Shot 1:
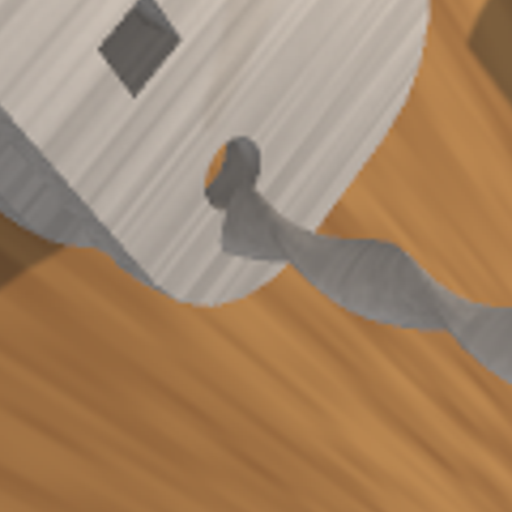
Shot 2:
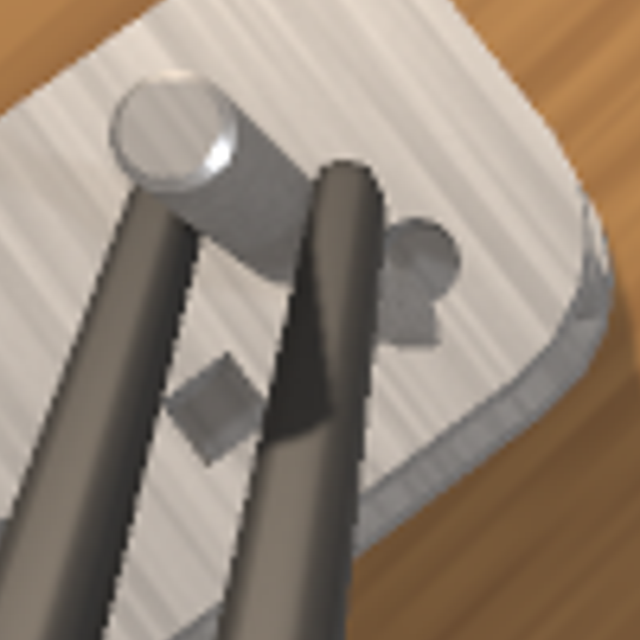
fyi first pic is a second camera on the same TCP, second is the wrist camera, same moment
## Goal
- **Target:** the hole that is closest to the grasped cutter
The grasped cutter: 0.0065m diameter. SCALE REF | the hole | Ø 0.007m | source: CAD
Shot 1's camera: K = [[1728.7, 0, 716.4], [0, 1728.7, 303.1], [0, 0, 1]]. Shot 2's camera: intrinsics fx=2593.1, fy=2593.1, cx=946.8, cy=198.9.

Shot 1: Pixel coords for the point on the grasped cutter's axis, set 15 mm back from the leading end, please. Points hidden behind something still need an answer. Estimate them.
[375, 279]
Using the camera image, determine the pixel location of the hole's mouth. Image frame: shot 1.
[233, 174]
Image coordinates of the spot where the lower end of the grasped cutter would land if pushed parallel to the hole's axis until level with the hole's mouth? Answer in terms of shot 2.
[413, 340]
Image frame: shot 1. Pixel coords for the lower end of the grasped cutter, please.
[235, 217]
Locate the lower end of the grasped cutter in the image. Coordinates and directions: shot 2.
[399, 327]
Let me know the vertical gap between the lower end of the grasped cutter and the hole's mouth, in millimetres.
5.9
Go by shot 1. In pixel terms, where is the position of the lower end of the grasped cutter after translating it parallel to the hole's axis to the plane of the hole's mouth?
[183, 194]
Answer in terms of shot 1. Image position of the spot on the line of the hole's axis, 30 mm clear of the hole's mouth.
[509, 293]
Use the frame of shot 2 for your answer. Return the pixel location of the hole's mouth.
[414, 262]
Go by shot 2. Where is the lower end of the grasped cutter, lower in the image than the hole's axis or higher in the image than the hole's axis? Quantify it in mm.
6.0 mm lower
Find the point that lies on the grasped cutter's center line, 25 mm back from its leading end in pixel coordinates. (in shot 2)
[326, 264]
